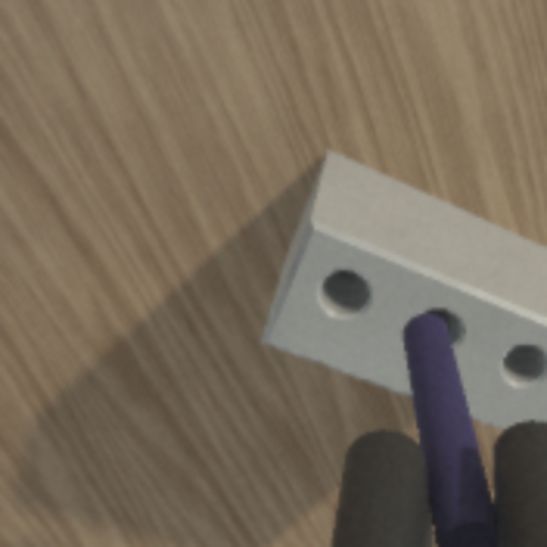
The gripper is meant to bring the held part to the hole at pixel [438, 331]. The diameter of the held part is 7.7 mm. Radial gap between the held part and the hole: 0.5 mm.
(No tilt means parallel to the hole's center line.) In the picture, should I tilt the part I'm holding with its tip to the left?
No
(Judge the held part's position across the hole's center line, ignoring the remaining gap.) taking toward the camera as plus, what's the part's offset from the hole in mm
+8.2 mm
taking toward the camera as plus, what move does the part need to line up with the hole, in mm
-8.2 mm
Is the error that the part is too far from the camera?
No
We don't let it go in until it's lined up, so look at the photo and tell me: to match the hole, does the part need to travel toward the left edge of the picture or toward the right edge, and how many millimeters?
Toward the right edge, 2.3 mm
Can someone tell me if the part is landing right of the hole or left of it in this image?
It's landing left of it.
